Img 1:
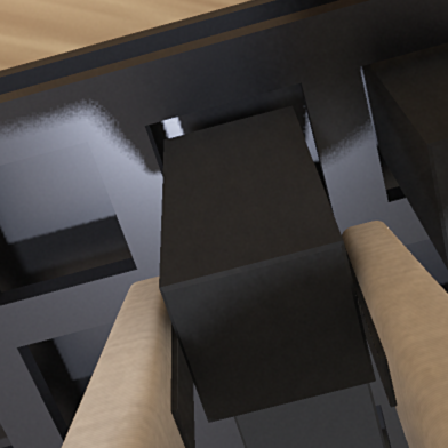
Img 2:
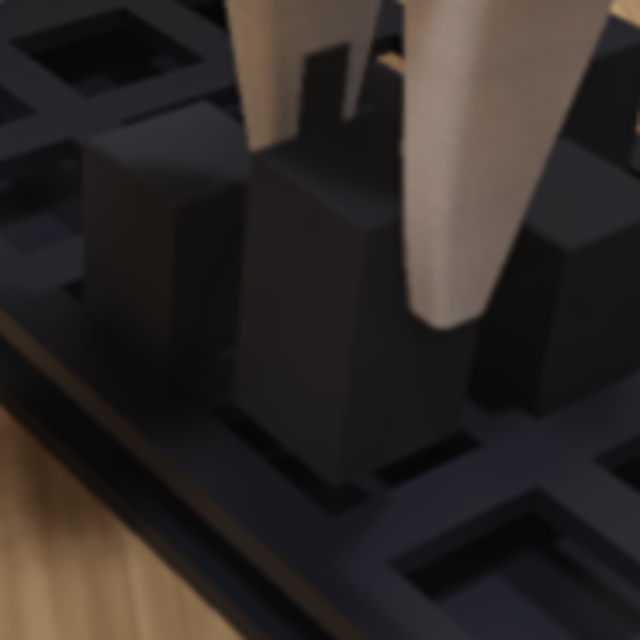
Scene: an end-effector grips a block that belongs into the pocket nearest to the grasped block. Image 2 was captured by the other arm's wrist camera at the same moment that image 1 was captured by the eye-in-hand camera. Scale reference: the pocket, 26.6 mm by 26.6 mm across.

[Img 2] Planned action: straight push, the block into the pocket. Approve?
Yes. It's lined up and straight, so guide it straight in.

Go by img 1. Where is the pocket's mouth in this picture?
(243, 173)

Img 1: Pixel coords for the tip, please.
(243, 177)

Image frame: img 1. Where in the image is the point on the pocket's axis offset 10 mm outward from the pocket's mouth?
(248, 203)

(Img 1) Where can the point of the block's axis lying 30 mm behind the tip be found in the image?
(263, 289)

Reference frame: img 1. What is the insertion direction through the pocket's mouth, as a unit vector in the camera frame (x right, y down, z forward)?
[-0.07, -0.38, 0.92]

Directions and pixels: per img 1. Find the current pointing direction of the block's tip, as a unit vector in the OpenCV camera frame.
[-0.07, -0.38, 0.92]

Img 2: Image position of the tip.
(344, 419)

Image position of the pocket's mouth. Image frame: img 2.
(343, 428)

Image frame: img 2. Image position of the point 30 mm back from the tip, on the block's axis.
(368, 227)

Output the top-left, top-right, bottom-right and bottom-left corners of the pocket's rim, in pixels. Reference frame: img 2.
(205, 411), (354, 348), (484, 445), (332, 518)

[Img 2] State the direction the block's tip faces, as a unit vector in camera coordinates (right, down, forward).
[-0.02, 0.79, 0.61]

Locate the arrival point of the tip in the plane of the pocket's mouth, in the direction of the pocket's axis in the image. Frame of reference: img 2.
(343, 428)

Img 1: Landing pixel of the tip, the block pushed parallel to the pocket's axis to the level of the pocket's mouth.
(243, 172)

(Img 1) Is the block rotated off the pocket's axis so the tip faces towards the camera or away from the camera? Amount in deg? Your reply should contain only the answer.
0°
